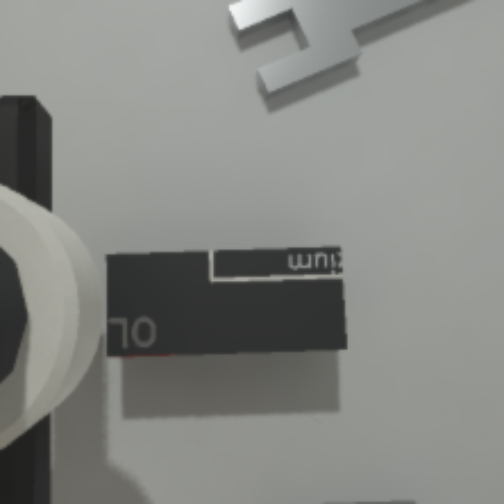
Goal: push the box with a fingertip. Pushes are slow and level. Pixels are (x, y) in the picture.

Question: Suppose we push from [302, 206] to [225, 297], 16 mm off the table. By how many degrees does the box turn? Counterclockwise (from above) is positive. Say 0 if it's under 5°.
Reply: -18
